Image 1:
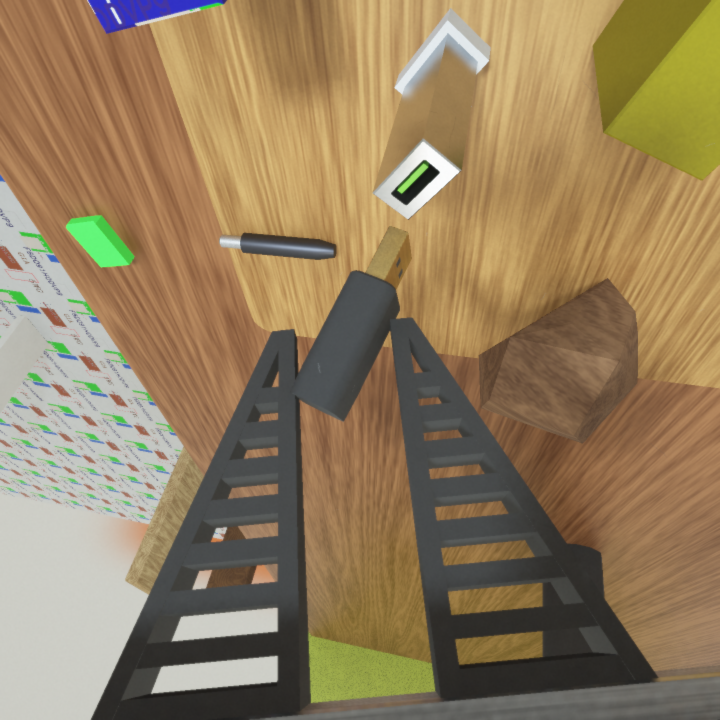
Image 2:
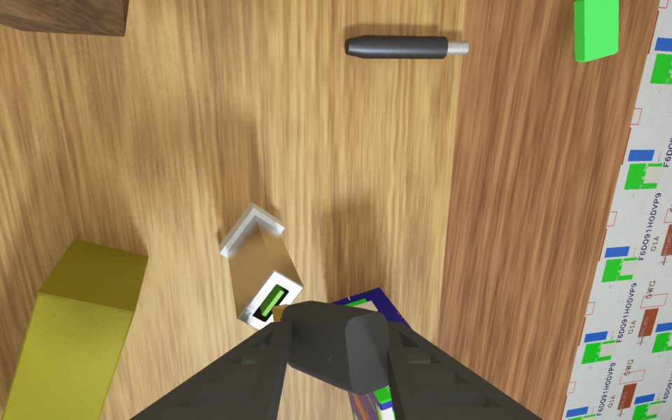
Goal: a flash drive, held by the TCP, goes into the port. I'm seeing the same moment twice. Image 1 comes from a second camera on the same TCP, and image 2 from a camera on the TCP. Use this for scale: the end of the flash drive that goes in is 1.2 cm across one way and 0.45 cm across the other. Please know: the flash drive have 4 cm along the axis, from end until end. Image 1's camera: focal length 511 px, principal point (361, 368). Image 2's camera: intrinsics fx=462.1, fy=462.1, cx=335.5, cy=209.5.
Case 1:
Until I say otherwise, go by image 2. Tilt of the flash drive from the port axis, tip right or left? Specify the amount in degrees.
Left, 21°
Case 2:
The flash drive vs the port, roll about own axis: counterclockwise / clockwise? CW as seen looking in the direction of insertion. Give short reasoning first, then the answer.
Across its tip, its midline runs from (278, 305) to (284, 350)
Matched to the port, that would run from (291, 306) to (271, 348)
So it's rolled about 37° counterclockwise
Answer: Counterclockwise
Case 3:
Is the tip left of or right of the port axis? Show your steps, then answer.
Tip at (281, 327), port at (270, 303)
Gap along the axis ≈ 17.7 mm
Pushed straight in, it lands at (272, 296)
Its miss has a component of 3.1 px right
Scale that way ≈ 3.37 px/mm
Offset = 3.1 / 3.37 = 0.9 mm
Answer: Right
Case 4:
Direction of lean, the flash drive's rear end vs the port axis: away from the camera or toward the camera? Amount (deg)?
Toward, 18°
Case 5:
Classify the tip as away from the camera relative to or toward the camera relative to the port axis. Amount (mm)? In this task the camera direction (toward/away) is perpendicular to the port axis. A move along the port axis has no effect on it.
Toward, 2.3 mm
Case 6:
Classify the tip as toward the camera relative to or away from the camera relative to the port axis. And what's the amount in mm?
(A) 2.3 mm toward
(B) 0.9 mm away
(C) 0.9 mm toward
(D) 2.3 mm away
A
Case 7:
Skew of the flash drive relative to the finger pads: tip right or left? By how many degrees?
Left, 32°
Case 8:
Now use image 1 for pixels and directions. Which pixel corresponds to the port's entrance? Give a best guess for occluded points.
(414, 183)
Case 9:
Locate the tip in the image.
(401, 242)
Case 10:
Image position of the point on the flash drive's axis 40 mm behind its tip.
(317, 407)
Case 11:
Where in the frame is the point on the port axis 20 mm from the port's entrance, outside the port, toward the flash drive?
(401, 240)
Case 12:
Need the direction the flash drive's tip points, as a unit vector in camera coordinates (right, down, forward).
[0.44, -0.88, 0.16]
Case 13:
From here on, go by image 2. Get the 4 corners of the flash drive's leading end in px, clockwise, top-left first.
(271, 306), (286, 303), (291, 348), (276, 352)
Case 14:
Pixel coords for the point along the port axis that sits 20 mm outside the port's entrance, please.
(281, 340)
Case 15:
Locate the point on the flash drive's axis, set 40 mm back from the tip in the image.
(369, 352)
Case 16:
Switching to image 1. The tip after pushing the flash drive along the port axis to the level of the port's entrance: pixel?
(412, 192)
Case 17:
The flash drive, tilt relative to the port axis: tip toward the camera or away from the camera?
Toward
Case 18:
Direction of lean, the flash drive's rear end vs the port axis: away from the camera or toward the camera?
Away
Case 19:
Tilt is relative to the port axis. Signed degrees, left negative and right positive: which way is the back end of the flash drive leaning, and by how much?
-13°
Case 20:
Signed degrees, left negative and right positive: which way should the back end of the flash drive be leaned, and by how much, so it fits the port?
+13°
